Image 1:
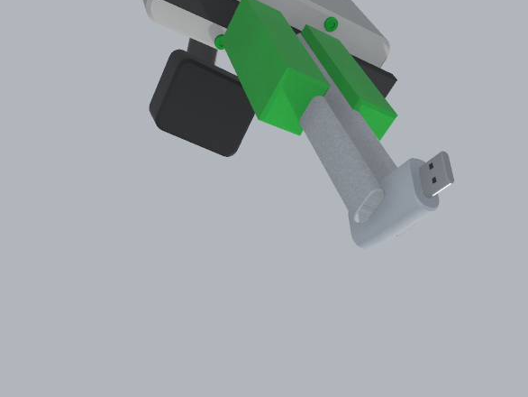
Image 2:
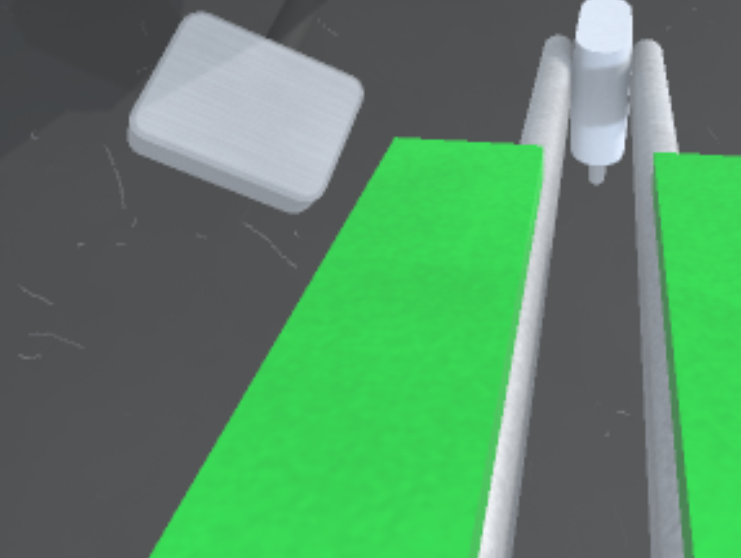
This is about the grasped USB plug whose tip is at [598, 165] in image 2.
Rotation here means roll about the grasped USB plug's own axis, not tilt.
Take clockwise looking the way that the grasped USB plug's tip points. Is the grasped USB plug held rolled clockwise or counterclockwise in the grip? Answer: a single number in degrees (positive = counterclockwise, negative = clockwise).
-4
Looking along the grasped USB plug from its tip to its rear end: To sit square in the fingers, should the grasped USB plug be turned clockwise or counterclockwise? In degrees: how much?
4° clockwise
